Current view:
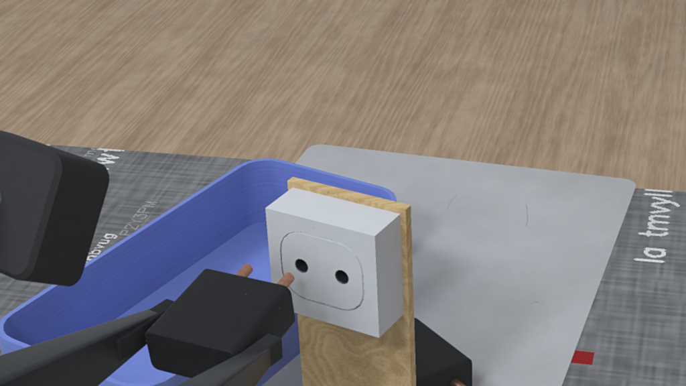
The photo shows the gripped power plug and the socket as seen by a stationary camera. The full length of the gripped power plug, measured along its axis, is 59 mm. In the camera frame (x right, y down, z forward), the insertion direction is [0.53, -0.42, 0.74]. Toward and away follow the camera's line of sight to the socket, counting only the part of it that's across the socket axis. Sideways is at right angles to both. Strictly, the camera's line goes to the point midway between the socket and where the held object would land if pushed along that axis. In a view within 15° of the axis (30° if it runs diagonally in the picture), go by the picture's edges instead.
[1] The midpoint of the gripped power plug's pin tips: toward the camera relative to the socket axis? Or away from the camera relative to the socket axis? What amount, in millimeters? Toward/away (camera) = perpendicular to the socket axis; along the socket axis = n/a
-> 14.6 mm away

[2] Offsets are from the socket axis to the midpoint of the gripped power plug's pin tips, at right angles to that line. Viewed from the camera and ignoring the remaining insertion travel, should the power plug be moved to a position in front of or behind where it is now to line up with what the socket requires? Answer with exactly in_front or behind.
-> in_front
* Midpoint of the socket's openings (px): [321, 271]
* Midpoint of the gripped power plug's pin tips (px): [269, 271]
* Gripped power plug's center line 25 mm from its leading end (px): [238, 307]
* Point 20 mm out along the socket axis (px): [293, 295]
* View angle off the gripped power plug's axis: 47°
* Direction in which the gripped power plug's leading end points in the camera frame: [0.44, -0.51, 0.73]
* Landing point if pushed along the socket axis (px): [280, 262]
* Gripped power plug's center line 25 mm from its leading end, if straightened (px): [233, 301]
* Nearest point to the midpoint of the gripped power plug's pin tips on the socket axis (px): [310, 280]
